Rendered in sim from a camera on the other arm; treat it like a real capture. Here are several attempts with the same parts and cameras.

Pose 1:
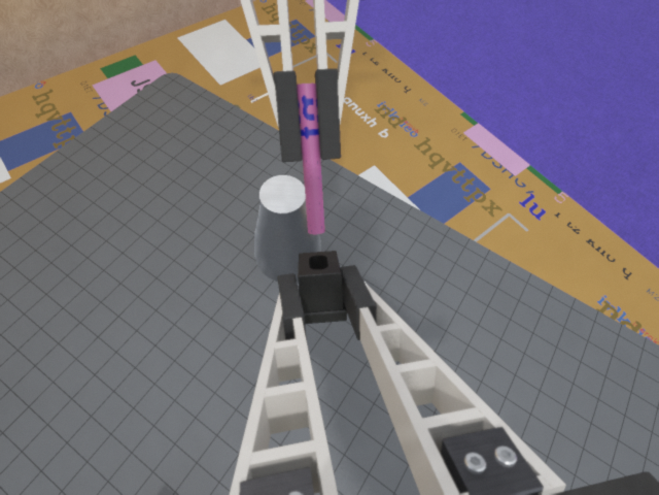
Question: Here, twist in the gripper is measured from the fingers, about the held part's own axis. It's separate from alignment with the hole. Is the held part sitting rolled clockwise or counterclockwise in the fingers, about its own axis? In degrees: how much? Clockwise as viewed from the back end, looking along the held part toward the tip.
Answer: 0°

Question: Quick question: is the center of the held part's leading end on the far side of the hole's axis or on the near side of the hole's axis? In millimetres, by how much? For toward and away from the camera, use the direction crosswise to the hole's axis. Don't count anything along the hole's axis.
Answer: 0.0 mm

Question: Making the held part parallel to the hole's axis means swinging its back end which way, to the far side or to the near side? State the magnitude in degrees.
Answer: 0°

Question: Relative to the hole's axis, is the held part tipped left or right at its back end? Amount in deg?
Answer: 0°

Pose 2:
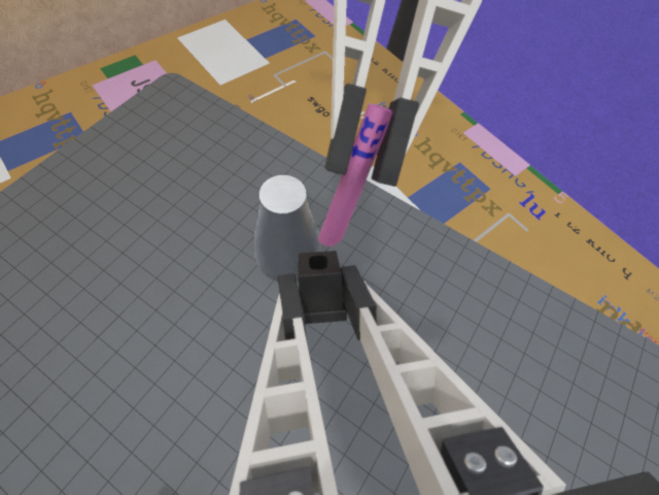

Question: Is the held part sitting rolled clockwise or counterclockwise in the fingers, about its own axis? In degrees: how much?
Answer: 27° clockwise

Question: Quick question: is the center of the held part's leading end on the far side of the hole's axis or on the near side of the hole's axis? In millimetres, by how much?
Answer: 0.5 mm to the near side

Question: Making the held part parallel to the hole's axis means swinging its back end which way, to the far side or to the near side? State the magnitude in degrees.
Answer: 8° to the far side

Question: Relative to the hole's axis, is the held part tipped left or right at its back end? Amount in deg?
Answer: 22° right

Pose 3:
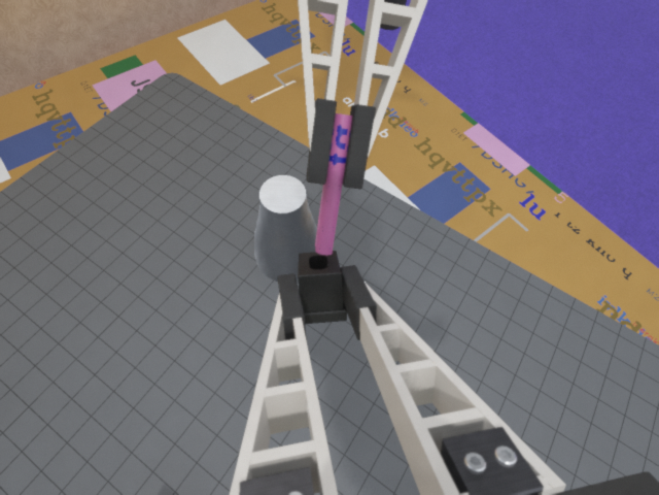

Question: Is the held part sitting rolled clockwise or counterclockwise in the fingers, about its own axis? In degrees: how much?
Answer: 0°

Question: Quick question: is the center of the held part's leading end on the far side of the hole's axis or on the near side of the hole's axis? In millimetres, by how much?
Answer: 3.2 mm to the far side

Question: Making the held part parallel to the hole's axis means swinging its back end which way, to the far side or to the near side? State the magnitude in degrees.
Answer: 1° to the near side

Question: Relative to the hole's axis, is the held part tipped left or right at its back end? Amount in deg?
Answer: 11° right

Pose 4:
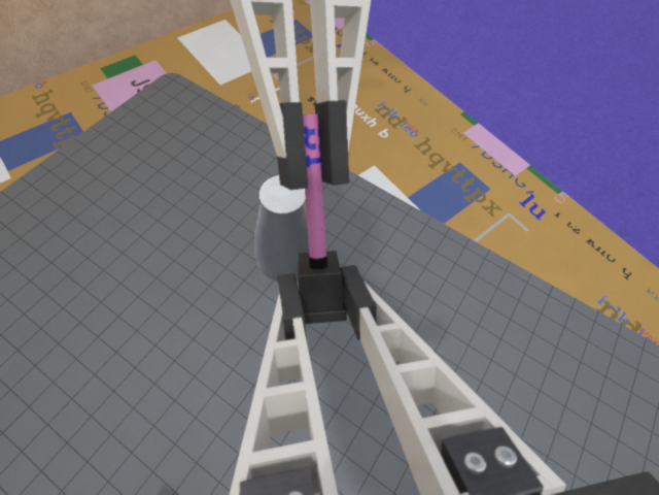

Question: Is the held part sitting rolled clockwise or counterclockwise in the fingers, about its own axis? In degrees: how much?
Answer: 18° clockwise

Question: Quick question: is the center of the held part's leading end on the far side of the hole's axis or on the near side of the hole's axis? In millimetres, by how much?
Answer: 0.4 mm to the far side

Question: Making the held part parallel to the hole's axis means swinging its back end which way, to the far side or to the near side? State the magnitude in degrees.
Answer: 0°

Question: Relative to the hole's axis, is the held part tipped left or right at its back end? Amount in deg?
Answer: 0°

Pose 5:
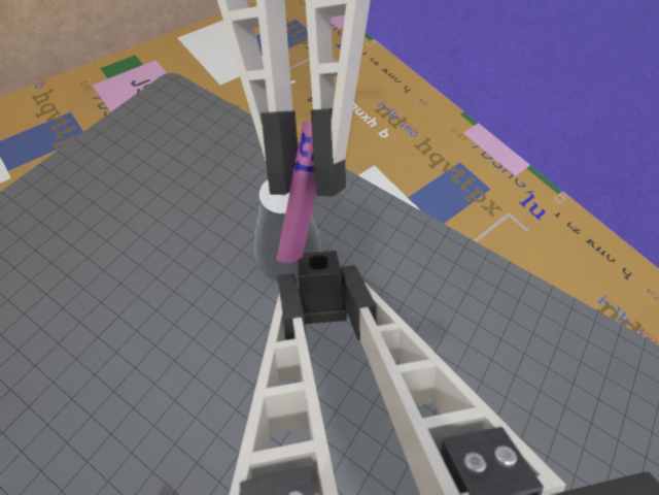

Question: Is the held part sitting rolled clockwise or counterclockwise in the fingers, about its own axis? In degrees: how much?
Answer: 2° clockwise

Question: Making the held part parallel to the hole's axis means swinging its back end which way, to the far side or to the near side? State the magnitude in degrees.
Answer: 1° to the near side

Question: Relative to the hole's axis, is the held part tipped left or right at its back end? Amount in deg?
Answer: 16° right

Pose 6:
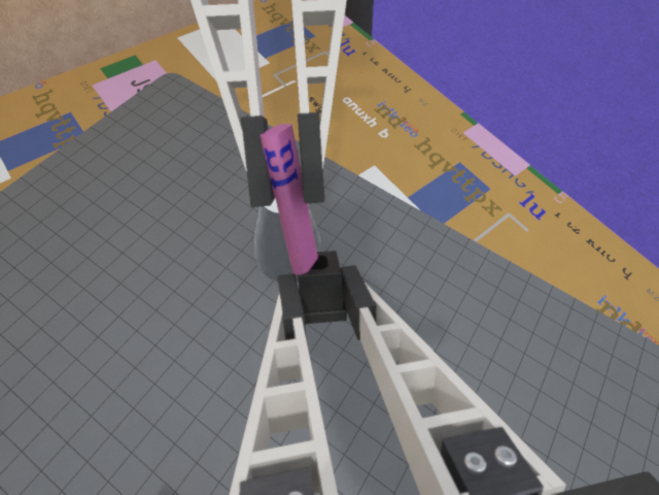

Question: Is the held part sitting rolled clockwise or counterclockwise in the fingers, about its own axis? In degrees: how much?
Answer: 26° clockwise

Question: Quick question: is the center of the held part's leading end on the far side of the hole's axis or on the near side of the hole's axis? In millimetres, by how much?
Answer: 5.6 mm to the near side

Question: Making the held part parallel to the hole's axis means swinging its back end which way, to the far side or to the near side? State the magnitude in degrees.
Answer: 10° to the far side

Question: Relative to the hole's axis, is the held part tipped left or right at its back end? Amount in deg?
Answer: 6° left

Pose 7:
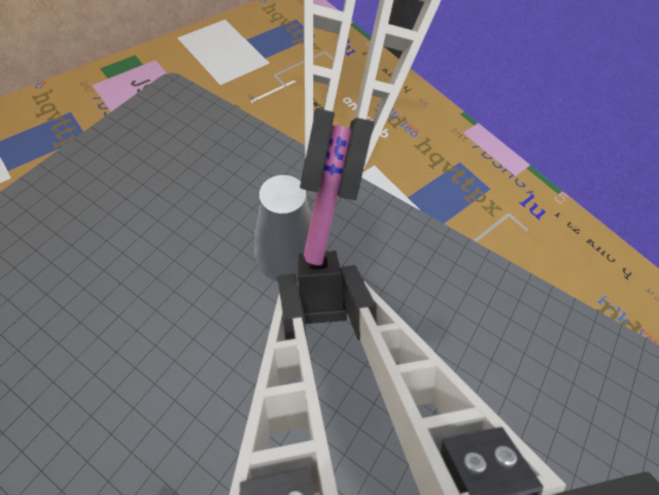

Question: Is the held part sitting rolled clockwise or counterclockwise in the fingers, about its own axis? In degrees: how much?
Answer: 7° counterclockwise

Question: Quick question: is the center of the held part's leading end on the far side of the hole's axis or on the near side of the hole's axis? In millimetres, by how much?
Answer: 0.5 mm to the far side

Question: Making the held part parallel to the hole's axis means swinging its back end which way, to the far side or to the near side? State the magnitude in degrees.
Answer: 6° to the near side

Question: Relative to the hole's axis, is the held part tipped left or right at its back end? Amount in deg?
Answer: 16° right

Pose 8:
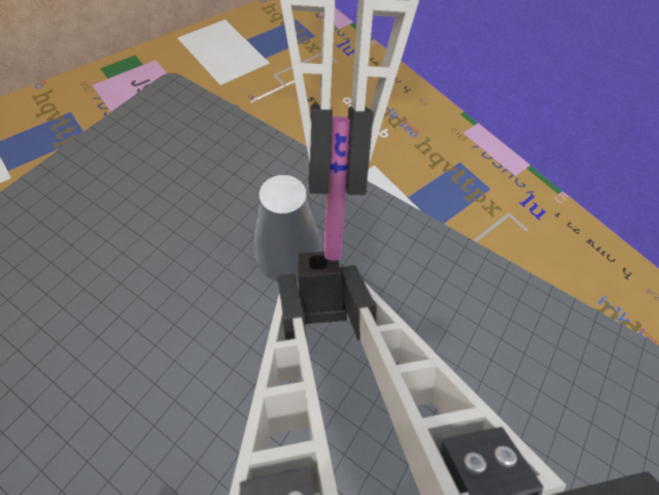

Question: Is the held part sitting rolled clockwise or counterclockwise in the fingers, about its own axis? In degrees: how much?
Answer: 0°

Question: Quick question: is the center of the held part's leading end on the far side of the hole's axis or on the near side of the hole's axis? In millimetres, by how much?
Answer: 3.6 mm to the far side

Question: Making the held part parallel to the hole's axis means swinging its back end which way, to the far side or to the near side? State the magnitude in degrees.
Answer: 6° to the far side

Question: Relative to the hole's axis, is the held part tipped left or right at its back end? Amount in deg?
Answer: 6° right
